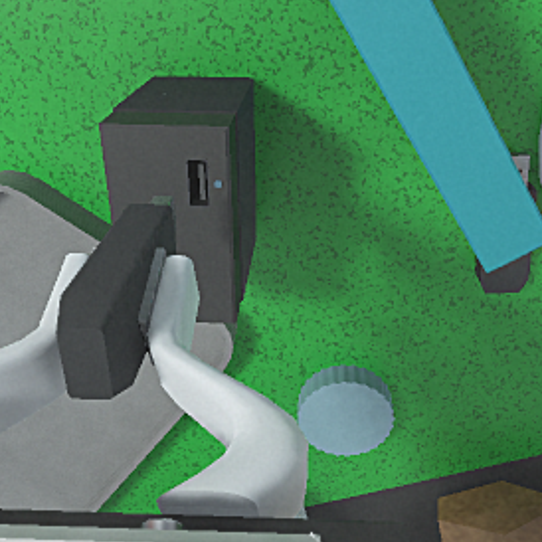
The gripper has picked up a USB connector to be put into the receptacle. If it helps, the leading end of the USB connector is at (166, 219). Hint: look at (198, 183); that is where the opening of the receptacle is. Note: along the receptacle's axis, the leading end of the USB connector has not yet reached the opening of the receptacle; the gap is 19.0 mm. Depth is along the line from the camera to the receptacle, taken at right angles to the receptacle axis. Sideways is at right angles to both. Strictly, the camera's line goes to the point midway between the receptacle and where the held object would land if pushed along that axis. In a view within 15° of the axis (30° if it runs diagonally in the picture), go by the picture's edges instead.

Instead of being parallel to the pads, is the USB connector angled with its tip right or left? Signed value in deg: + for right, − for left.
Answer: 0.0
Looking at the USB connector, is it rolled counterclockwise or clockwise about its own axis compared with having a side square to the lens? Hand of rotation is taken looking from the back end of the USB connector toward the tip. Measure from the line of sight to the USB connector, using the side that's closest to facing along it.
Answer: counterclockwise
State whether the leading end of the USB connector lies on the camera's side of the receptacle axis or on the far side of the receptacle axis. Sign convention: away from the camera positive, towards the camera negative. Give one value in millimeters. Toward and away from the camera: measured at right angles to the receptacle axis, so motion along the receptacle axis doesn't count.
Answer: 3.6
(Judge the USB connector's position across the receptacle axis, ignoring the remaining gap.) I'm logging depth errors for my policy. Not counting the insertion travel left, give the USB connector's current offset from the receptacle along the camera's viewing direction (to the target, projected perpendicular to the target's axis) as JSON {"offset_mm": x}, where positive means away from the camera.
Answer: {"offset_mm": 3.6}
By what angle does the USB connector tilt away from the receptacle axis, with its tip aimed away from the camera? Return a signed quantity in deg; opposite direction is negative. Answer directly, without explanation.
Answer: 0.2
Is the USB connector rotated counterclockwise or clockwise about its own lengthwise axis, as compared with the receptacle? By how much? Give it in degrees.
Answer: 0.0°
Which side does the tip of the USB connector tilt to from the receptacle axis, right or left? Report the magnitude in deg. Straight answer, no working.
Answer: 0.1° right
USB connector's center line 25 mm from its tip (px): (136, 272)
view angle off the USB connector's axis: 27.5°
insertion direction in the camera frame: [0.03, -0.44, 0.90]
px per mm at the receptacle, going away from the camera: 3.6
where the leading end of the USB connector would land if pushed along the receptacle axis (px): (183, 189)
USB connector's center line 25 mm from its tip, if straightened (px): (137, 272)
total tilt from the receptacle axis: 0.2°
